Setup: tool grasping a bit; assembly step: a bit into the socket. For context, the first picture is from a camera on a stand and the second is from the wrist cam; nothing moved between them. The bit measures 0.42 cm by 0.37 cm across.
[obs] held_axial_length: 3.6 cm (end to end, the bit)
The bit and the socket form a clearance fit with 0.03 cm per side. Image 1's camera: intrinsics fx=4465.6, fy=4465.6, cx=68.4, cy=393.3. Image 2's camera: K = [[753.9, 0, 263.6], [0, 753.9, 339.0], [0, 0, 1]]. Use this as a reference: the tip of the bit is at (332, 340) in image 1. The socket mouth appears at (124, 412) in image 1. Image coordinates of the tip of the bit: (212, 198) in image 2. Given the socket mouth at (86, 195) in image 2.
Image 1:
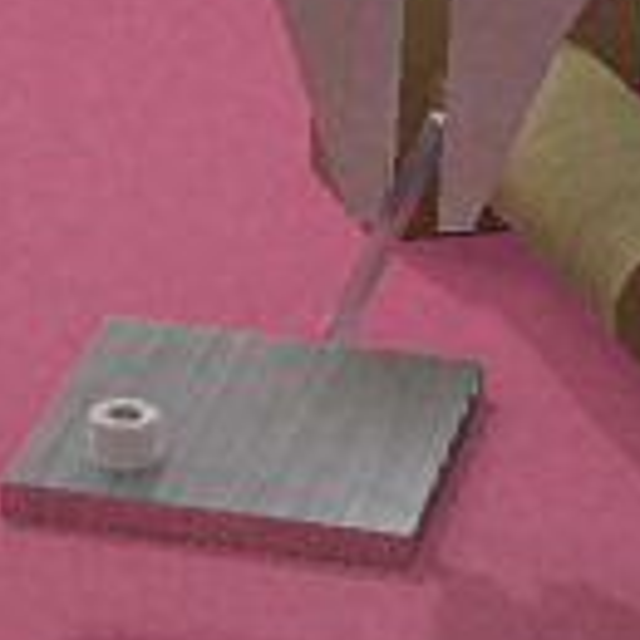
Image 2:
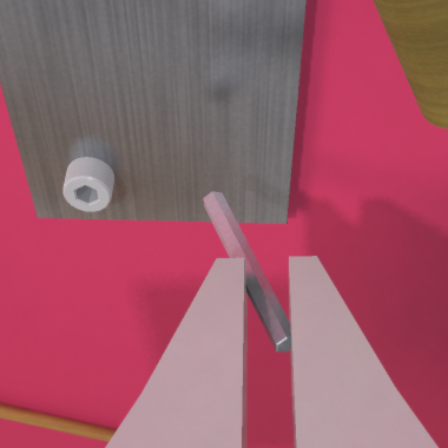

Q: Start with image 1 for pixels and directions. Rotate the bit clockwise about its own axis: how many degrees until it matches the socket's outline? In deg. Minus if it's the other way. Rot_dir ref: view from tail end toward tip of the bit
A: 4
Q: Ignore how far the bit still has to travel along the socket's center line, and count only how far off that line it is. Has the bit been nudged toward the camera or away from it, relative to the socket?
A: Away from it
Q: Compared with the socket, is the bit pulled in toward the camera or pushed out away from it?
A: Pushed out
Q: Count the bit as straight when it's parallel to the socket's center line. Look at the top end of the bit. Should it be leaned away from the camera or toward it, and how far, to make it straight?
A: Away from the camera, 5 degrees
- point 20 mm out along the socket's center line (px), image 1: (129, 275)
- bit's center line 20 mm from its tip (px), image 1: (393, 218)
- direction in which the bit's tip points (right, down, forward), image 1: [-0.37, 0.79, 0.48]
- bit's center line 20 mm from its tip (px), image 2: (251, 275)
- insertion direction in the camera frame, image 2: [-0.01, -0.80, 0.60]
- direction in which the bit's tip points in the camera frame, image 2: [-0.37, -0.76, 0.53]
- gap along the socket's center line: 10.1 mm
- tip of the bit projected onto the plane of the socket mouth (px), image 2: (214, 162)
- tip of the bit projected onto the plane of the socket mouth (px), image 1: (329, 409)
